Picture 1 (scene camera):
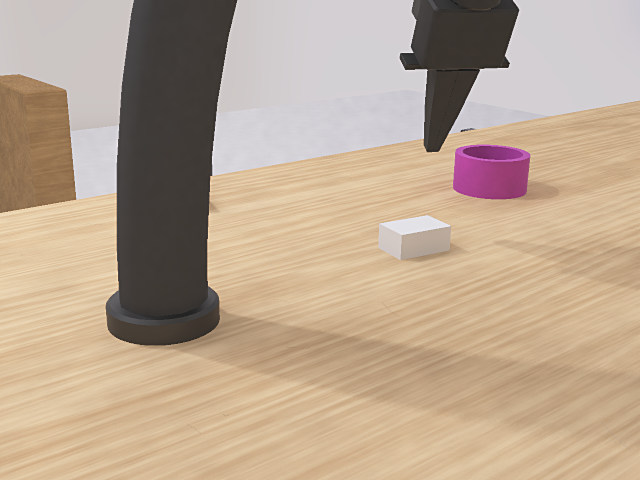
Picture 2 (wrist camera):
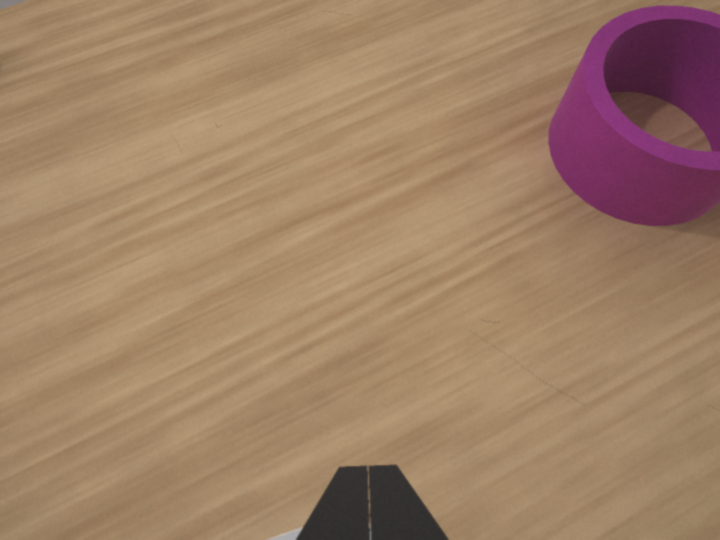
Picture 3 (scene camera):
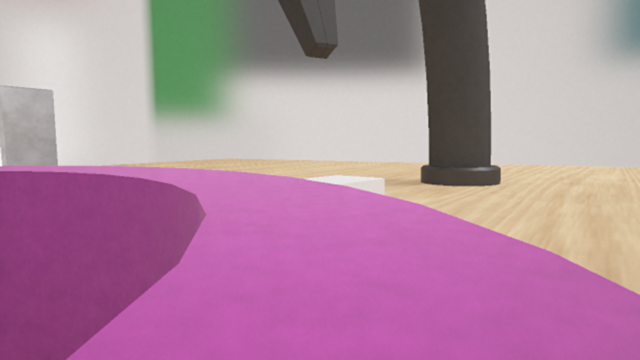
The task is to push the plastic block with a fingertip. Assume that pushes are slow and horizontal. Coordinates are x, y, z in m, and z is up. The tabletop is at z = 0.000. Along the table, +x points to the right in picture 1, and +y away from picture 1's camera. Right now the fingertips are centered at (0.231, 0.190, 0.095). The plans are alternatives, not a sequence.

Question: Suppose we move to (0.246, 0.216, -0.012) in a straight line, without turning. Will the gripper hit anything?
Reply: Yes.

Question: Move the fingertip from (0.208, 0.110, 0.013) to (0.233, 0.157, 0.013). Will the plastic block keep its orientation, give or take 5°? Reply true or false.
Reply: false

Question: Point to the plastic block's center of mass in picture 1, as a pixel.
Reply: (414, 237)
